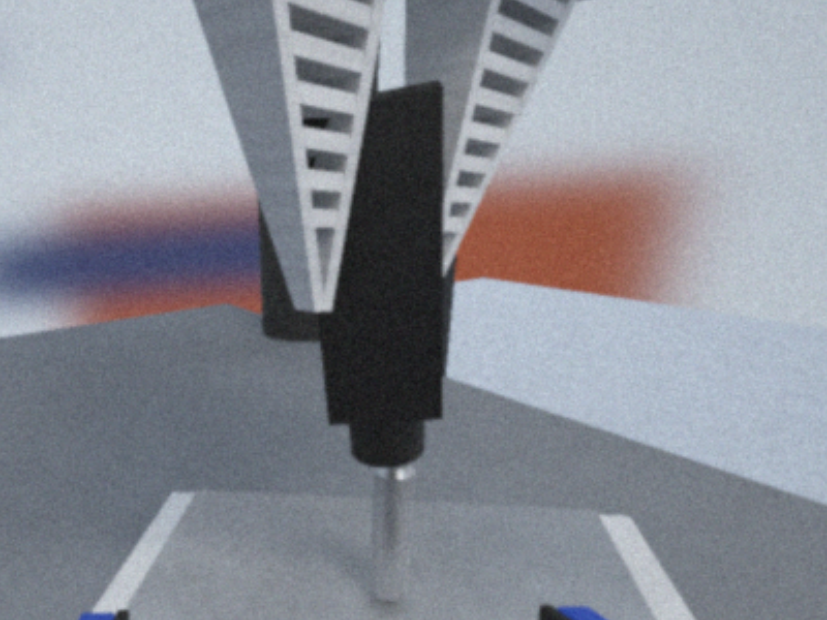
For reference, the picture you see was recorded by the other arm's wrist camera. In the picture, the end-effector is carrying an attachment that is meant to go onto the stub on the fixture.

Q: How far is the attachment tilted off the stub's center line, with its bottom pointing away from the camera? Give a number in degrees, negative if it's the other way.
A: 8
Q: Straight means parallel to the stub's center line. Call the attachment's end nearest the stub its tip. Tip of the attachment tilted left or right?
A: Right
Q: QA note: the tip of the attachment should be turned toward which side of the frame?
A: Left
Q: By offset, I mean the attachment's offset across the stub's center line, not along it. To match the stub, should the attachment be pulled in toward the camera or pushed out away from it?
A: Pushed out
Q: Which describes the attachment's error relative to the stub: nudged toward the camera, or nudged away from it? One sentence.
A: It's nudged toward the camera.
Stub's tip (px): (395, 464)
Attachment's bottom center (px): (387, 449)
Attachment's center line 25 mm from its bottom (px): (380, 317)
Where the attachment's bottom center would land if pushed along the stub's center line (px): (385, 484)
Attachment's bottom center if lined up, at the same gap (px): (397, 431)
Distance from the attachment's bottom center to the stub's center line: 9 mm
